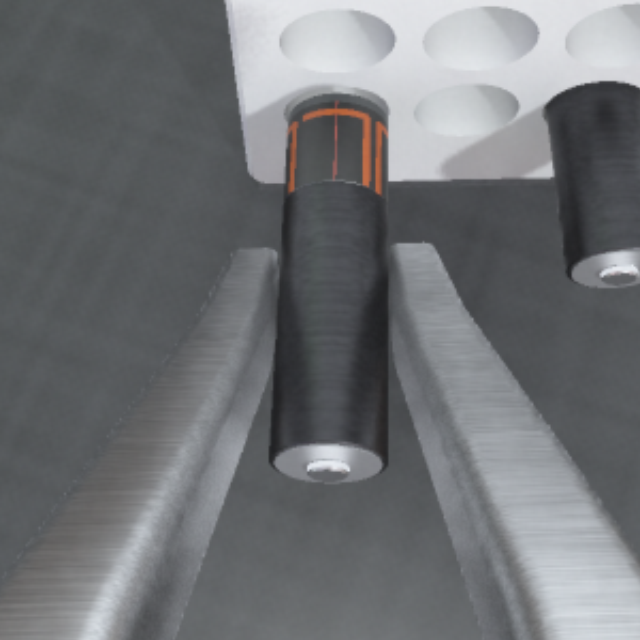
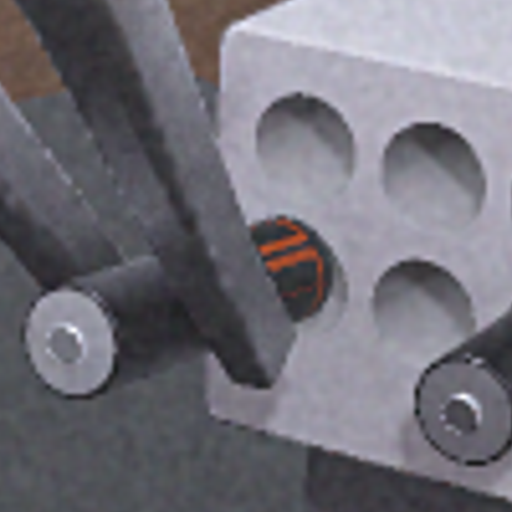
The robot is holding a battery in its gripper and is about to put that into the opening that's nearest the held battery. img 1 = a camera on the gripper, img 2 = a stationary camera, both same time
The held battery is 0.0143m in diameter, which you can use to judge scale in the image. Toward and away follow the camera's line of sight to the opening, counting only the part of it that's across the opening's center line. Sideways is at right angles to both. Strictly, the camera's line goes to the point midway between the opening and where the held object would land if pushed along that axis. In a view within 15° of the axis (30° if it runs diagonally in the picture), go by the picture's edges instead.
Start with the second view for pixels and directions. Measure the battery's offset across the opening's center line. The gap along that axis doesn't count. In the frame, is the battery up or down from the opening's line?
It's up from the line in the frame.

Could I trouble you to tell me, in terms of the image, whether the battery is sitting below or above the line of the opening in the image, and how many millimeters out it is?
Above, 2 mm

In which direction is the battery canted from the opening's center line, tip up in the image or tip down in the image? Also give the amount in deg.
6° down

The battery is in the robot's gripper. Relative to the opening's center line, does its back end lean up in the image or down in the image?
up

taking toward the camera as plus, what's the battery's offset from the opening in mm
+2 mm

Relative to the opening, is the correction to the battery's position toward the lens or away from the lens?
Away from the lens
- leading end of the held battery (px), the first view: (338,121)
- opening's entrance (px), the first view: (336,113)
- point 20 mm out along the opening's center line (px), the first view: (340,240)
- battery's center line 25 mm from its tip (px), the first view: (333,277)
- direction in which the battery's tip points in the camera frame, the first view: [0.02, -0.83, 0.55]
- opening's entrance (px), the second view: (297,283)
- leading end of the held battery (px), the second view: (288,268)
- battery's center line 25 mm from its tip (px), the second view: (184,303)
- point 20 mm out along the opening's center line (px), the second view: (221,328)
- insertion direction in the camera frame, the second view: [0.49, -0.26, 0.84]
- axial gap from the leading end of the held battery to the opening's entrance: 3 mm
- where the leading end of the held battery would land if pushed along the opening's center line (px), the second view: (299,262)
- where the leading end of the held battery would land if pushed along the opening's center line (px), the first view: (337,103)
